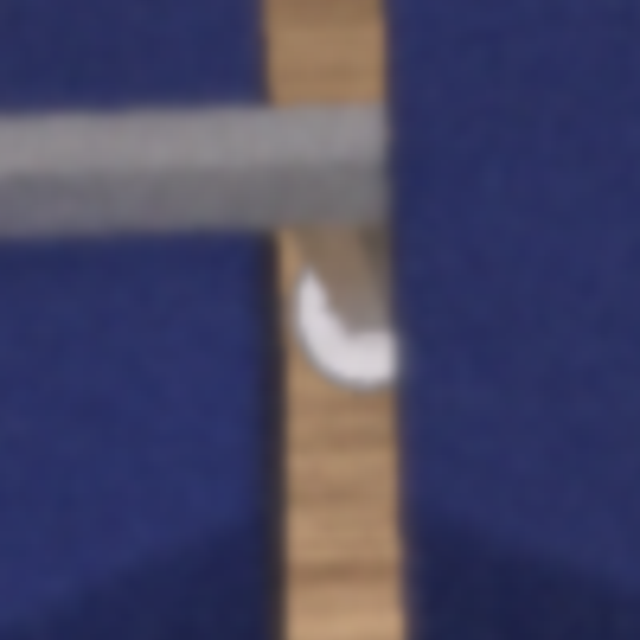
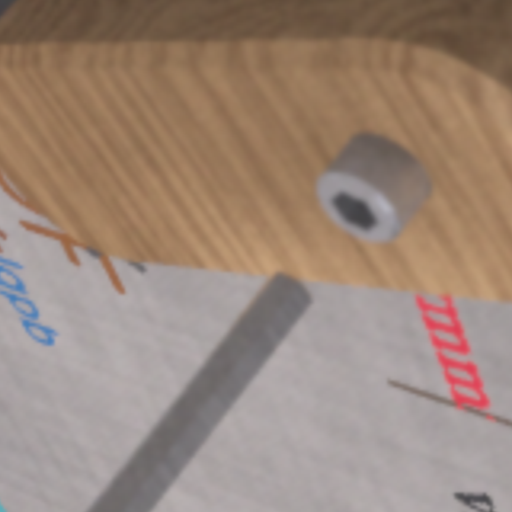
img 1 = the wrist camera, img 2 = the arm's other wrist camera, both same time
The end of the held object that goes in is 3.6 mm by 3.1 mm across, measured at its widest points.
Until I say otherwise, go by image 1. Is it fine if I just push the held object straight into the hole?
Yes. It's lined up and straight, so slide it straight in.
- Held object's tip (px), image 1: (367, 295)
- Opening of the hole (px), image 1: (368, 308)
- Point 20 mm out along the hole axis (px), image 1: (360, 279)
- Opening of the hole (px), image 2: (354, 211)
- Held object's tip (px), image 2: (292, 287)
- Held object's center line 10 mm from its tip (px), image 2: (208, 395)
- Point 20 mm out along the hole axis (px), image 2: (188, 422)
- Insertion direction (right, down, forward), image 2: [0.62, -0.72, 0.32]
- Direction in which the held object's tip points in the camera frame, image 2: [0.62, -0.72, 0.32]
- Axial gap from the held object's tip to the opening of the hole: 7.5 mm
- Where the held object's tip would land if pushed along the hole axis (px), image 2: (353, 210)
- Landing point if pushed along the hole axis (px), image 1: (370, 305)
